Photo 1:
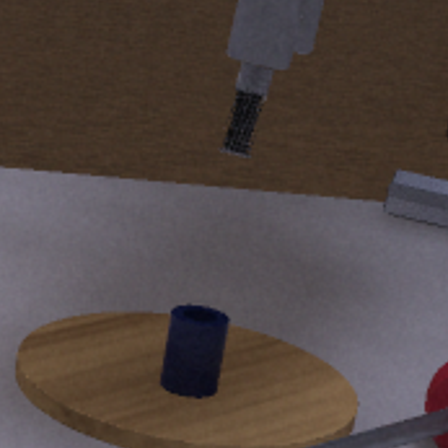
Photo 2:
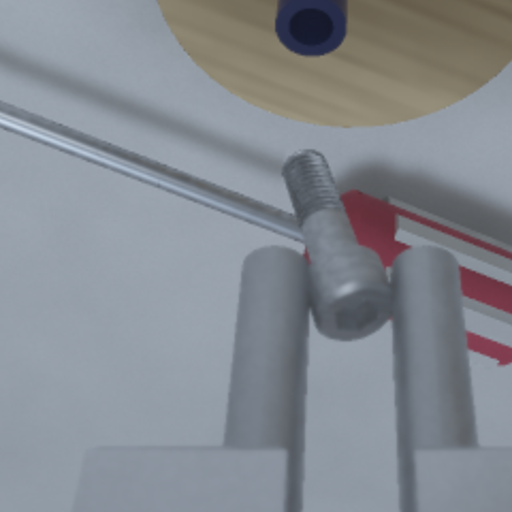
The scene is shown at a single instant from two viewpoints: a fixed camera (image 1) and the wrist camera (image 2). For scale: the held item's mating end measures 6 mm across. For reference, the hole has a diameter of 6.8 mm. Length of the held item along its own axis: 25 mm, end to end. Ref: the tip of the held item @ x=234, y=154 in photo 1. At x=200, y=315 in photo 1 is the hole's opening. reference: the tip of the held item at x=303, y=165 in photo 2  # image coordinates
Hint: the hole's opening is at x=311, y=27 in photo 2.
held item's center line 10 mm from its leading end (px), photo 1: x=249, y=98
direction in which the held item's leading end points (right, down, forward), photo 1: [-0.24, 0.95, 0.21]
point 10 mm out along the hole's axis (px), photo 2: x=308, y=65
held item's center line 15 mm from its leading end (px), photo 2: x=333, y=250
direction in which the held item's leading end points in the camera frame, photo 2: [-0.26, -0.54, 0.80]
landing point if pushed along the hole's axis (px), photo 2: x=311, y=33
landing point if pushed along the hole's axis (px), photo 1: x=206, y=316
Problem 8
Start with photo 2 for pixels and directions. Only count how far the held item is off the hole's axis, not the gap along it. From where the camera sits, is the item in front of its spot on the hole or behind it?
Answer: behind
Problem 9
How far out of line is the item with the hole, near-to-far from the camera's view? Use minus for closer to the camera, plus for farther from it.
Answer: +1 mm
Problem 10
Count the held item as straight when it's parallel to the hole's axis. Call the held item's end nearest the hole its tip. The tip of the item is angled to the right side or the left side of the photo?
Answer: It is angled to the left side.
